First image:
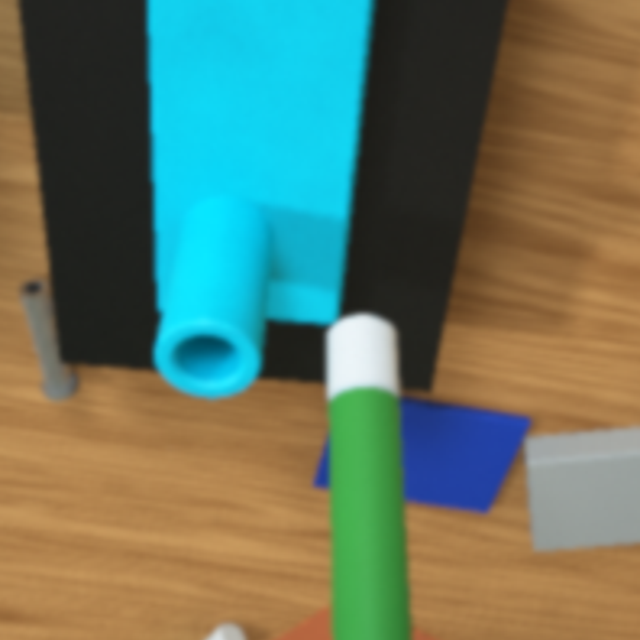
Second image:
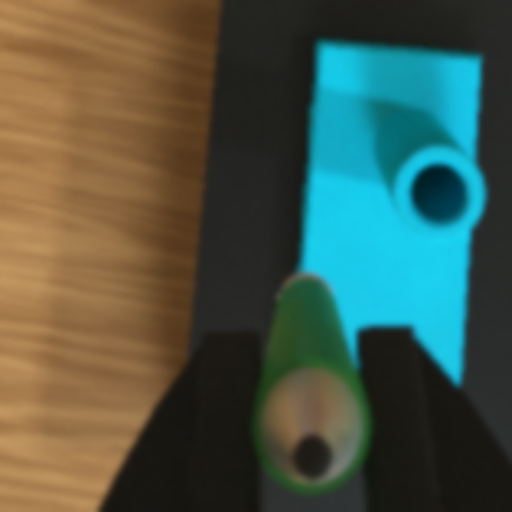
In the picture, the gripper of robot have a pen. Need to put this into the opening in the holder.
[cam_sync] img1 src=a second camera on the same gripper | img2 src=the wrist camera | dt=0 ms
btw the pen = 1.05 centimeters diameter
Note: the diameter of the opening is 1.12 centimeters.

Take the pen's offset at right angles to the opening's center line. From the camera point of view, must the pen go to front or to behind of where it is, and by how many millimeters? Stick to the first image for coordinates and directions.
To behind, 19.0 mm
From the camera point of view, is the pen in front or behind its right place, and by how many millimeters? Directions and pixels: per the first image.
In front, 19.0 mm
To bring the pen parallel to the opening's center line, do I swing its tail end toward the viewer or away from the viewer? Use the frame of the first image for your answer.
Toward
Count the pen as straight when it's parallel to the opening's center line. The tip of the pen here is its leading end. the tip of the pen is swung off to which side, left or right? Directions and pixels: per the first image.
left
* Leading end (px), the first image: [361, 331]
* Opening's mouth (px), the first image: [207, 361]
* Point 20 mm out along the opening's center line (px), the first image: [193, 449]
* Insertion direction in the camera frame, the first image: [0.01, -0.67, 0.74]
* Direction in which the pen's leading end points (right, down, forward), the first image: [-0.03, -0.84, 0.55]
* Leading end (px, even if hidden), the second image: [306, 304]
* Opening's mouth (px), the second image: [438, 193]
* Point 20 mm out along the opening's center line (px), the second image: [457, 225]
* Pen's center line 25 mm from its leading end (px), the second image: [307, 319]
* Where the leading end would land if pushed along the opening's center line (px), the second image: [304, 284]
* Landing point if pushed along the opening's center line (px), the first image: [362, 289]
